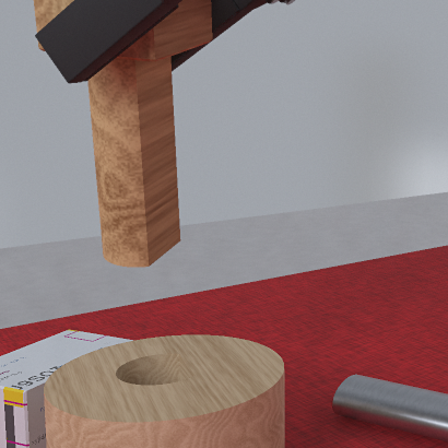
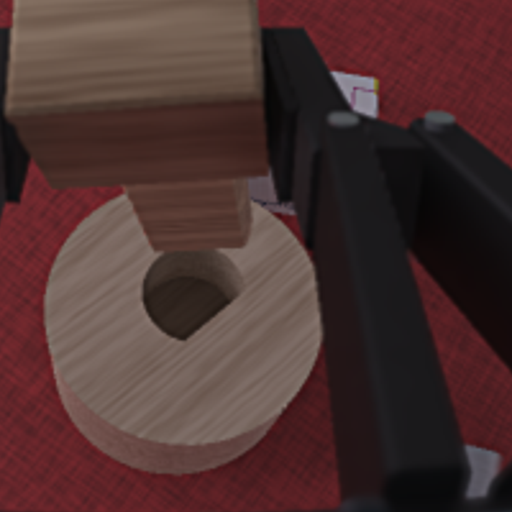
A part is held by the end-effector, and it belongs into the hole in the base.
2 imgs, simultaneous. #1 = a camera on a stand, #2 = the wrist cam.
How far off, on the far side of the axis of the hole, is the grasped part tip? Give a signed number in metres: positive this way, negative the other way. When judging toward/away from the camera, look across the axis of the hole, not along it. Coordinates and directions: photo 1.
0.000
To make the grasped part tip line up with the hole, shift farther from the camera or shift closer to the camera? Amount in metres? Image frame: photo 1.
0.000 m
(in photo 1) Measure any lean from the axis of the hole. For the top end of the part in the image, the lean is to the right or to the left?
left
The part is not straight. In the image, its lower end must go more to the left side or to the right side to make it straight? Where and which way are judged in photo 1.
left
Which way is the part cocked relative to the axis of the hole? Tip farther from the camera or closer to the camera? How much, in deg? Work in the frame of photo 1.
farther, 11 degrees
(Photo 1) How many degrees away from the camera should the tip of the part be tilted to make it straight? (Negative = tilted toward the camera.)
-11°
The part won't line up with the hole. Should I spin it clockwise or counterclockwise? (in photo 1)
Spin it 41° counterclockwise.
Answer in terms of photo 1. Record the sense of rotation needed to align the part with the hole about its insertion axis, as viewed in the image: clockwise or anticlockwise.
anticlockwise
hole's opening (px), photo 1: [160, 368]
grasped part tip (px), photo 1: [144, 250]
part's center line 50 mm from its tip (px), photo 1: [135, 120]
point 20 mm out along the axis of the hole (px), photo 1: [159, 318]
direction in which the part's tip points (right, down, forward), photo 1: [-0.05, 0.94, 0.33]
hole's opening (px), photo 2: [194, 292]
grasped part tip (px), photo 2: [198, 220]
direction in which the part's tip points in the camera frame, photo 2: [0.15, 0.49, 0.86]
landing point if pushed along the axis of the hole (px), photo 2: [185, 281]
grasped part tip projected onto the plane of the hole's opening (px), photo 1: [148, 370]
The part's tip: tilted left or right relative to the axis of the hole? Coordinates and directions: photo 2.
right
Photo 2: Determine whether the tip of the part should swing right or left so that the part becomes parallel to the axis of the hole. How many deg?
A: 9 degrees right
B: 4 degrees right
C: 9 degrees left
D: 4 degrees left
C
